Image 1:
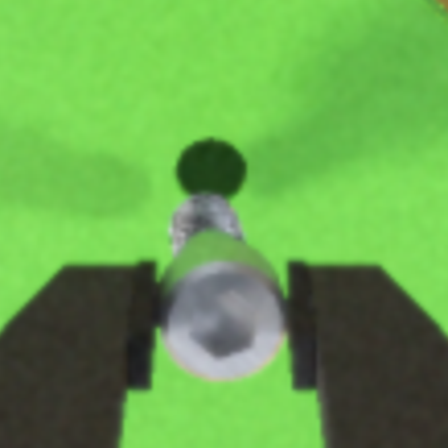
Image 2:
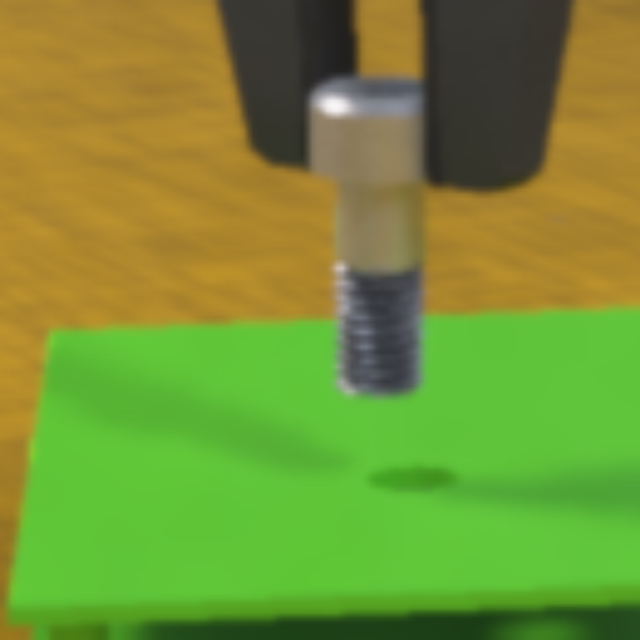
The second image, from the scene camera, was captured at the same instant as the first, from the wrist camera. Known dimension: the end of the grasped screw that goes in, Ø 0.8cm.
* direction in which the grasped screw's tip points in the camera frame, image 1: [-0.08, -0.29, 0.95]
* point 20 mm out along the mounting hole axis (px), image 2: (409, 255)
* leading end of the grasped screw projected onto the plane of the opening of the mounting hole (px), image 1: (203, 199)
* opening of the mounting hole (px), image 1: (211, 172)
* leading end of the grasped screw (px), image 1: (204, 226)
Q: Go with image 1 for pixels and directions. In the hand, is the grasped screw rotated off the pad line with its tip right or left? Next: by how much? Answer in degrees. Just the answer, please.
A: left, 5°
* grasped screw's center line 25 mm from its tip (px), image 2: (382, 104)
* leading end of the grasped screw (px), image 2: (378, 387)
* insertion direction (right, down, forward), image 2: [0.05, 0.93, 0.37]
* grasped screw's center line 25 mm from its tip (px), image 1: (223, 320)
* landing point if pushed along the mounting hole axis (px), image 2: (381, 484)
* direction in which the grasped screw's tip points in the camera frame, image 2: [0.02, 0.91, 0.42]
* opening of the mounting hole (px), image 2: (413, 478)
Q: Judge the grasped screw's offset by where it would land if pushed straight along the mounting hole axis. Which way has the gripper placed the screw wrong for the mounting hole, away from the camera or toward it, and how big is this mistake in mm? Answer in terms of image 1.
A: Away from the camera, 3.2 mm.
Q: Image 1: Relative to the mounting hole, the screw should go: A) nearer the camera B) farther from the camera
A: A
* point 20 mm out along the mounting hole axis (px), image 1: (214, 234)
